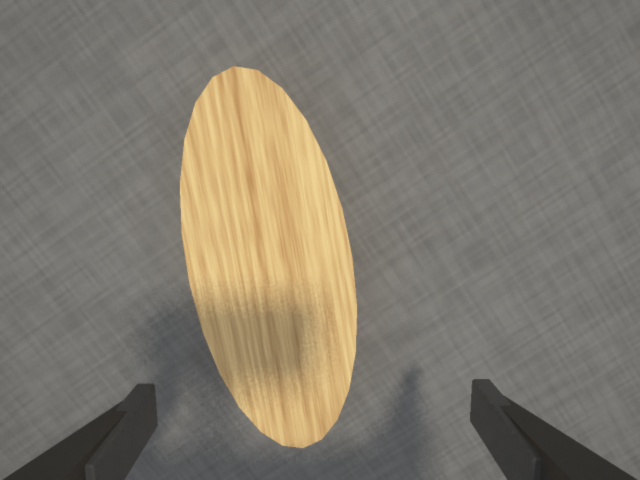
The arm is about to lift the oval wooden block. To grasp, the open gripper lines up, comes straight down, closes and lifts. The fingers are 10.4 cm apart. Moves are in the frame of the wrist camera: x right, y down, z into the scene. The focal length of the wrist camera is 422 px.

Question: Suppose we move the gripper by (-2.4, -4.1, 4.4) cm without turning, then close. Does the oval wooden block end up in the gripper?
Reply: Yes.
